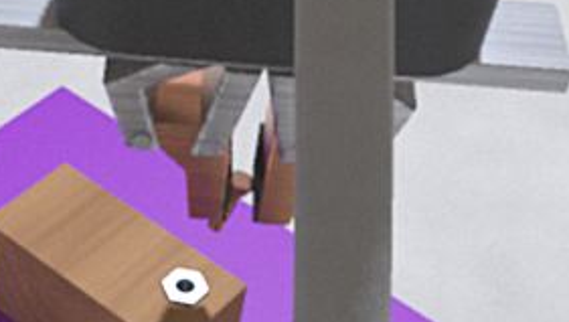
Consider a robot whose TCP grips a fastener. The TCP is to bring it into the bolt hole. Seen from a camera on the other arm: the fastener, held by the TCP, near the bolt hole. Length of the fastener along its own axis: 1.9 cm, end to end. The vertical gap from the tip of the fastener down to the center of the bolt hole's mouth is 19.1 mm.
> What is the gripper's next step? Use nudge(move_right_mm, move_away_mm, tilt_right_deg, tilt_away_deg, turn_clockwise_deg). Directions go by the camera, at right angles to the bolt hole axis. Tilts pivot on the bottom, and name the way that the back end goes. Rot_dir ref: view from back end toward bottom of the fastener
nudge(-5.7, -4.5, -16, 0, 0)
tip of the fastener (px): (214, 227)
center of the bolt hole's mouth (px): (185, 285)
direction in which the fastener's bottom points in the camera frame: [-0.34, 0.54, 0.78]
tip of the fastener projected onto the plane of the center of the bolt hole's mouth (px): (207, 275)
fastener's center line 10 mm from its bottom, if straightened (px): (218, 199)
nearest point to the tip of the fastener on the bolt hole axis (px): (190, 237)
